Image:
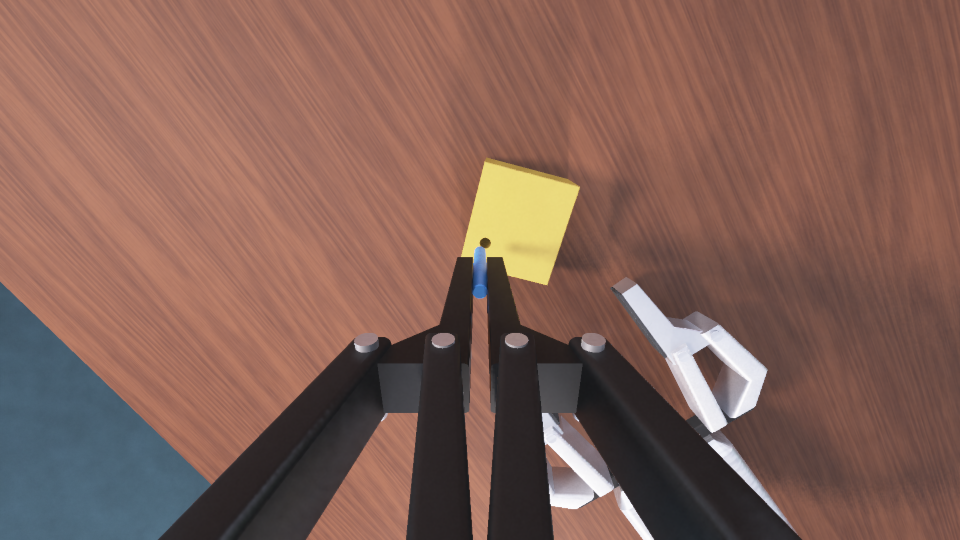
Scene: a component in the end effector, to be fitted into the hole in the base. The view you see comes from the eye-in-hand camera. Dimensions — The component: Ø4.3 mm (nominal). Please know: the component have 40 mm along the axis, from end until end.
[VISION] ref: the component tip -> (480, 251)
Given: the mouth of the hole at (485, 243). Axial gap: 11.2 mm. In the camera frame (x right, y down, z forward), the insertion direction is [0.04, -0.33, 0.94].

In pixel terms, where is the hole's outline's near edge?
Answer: (485, 237)
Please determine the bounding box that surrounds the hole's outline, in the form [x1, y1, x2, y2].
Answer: [479, 237, 490, 248]
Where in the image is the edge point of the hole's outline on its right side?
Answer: (490, 243)
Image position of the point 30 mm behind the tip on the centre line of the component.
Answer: (480, 279)
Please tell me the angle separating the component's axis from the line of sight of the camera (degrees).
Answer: 16°
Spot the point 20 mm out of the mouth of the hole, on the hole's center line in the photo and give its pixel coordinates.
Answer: (483, 258)
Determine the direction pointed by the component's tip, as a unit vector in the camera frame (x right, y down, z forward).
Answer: [0.00, -0.33, 0.94]
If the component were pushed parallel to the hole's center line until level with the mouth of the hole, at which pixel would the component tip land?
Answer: (481, 243)
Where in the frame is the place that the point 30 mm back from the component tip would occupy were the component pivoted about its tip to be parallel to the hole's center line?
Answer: (476, 279)
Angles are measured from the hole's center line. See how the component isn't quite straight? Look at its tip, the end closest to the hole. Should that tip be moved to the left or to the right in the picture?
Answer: Right
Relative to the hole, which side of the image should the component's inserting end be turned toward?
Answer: Right
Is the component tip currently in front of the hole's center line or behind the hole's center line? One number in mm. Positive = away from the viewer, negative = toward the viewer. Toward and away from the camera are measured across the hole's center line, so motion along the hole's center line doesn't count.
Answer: 0
